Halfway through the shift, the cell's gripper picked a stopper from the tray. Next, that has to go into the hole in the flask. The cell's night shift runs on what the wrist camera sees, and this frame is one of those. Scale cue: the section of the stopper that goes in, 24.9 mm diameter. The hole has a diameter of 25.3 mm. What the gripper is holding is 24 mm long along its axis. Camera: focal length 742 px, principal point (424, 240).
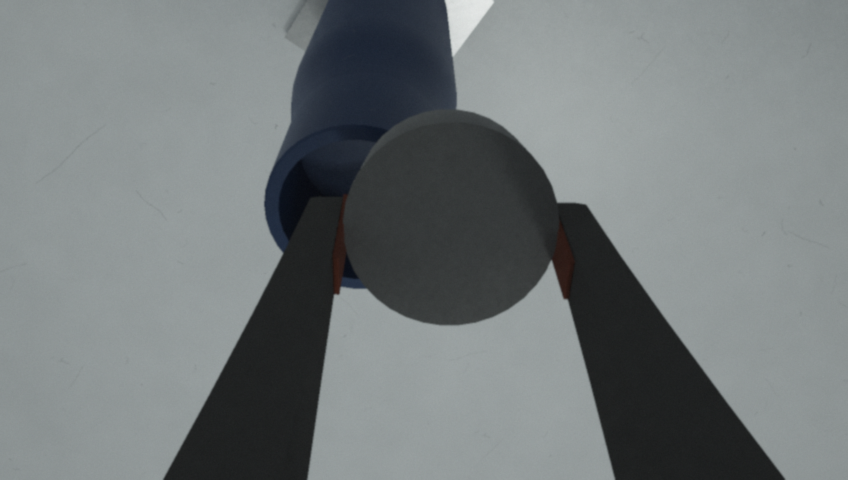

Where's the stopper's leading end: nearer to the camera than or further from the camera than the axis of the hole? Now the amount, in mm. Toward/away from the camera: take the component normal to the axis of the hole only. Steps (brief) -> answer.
Leading end at (444, 175), hole at (358, 213)
Gap along the axis ≈ 1.9 mm
Pushed straight in, it lands at (444, 170)
Its miss has a component of 47.9 px nearer to the camera
Scale that way ≈ 5.68 px/mm
Offset = 47.9 / 5.68 = 8.4 mm
Answer: Nearer, 8.4 mm

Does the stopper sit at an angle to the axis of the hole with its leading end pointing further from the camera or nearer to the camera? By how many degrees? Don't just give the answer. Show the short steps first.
If it were straight, the stopper would be seen about 26° from end-on
It's seen about 16° from end-on
Its rear end leans 26 - 16 = 10° nearer to the camera, so its leading end points further from the camera
Answer: Further, 10°

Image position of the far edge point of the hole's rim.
(356, 278)

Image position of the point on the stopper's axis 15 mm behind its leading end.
(448, 207)

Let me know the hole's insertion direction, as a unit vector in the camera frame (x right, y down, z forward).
[0.00, -0.52, 0.86]

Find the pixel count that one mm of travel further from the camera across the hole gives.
5.5

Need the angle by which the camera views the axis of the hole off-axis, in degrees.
29°
